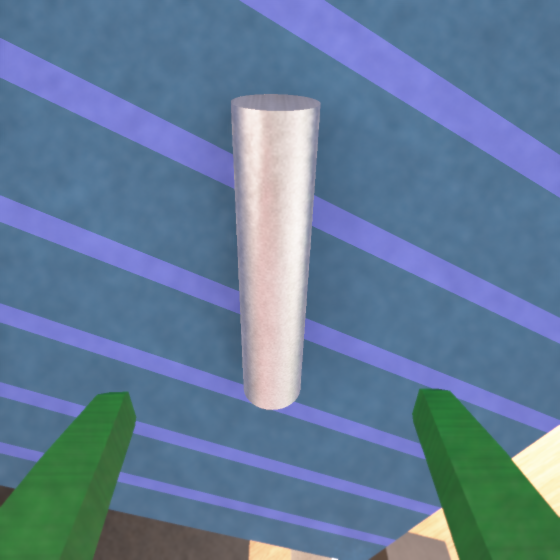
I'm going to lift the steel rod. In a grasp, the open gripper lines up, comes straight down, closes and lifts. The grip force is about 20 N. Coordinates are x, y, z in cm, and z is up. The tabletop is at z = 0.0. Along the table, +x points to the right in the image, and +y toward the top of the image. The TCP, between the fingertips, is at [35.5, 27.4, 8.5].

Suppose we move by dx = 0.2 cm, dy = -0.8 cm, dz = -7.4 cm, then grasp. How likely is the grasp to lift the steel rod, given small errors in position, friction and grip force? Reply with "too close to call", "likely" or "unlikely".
likely

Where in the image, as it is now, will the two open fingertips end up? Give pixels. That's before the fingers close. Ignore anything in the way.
[192, 271] and [362, 270]

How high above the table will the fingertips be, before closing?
1.1 cm

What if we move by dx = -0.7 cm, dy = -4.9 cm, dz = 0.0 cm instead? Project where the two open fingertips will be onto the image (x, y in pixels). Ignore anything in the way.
[142, 507] and [364, 504]
